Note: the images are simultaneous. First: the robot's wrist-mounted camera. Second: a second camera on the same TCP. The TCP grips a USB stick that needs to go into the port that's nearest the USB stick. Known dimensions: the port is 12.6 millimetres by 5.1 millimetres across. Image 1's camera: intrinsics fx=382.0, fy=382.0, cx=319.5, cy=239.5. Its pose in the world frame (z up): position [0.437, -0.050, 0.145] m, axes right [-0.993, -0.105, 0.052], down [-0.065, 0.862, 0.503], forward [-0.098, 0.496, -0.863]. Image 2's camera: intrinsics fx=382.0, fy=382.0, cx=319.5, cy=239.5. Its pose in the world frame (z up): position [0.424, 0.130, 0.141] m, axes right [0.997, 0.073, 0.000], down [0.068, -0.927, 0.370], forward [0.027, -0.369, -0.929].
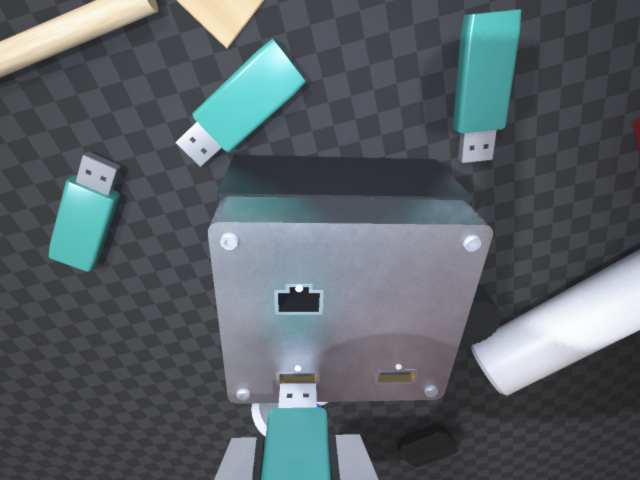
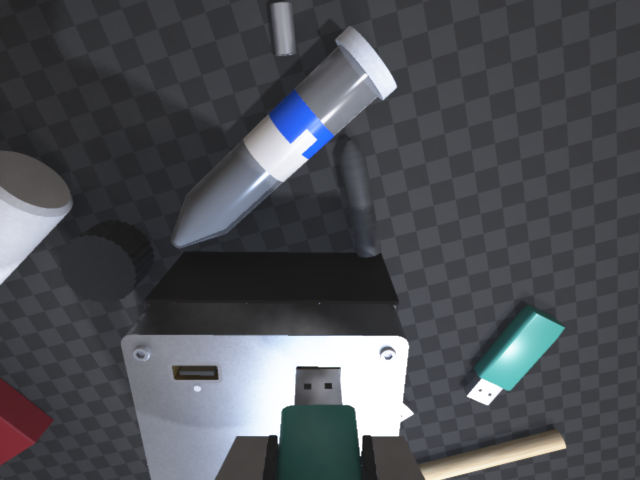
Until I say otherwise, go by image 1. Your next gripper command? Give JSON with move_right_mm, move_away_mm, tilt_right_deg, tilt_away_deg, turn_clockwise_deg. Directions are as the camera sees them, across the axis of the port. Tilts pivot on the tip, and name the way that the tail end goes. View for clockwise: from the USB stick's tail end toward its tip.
{"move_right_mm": -0.1, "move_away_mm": -1.9, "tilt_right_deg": 1, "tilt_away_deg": 9, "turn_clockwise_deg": 0}
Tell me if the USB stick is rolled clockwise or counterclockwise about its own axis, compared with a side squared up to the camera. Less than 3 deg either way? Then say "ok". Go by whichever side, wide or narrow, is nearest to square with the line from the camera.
ok
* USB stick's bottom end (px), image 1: (298, 388)
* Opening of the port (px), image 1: (297, 378)
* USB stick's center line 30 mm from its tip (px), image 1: (296, 470)
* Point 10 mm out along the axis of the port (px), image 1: (297, 404)
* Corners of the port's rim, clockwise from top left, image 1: (279, 373), (316, 373), (315, 383), (279, 384)
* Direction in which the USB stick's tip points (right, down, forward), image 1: [-0.04, -0.37, 0.93]
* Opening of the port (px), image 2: (318, 373)
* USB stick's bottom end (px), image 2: (317, 374)
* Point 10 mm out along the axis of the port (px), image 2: (318, 400)
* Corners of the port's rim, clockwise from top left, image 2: (295, 365), (341, 366), (340, 380), (295, 380)
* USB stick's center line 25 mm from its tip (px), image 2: (319, 468)
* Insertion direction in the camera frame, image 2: [0.00, -0.37, 0.93]
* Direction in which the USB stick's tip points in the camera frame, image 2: [-0.02, -0.51, 0.86]
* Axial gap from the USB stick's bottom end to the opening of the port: 0.24 cm
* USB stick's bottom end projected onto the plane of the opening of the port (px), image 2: (317, 368)
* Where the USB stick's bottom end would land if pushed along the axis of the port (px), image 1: (298, 382)
